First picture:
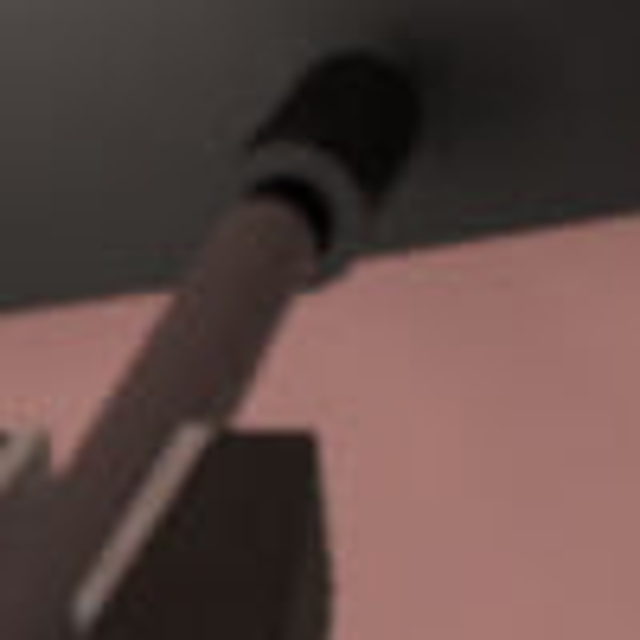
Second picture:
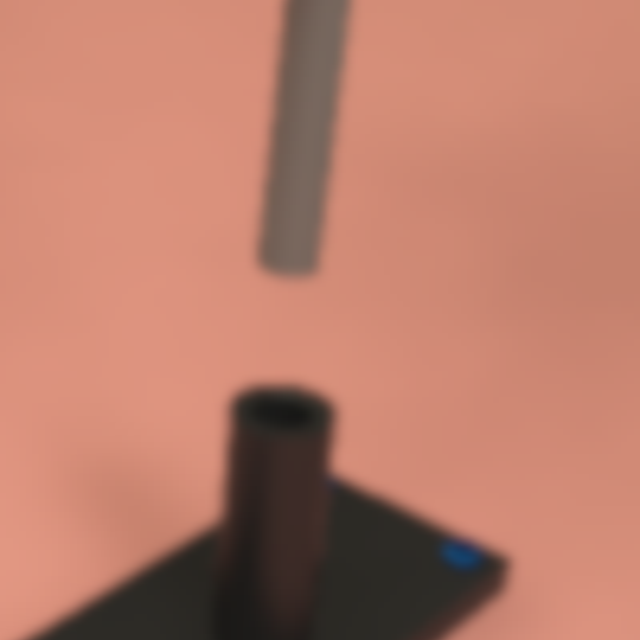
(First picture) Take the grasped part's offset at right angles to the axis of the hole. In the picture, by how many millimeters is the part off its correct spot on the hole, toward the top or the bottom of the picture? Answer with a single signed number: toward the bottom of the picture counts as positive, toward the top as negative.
-3.8 mm

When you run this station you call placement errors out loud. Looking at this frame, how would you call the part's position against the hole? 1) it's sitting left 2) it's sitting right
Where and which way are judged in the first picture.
2

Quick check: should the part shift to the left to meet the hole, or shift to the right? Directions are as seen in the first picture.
It should shift to the left.
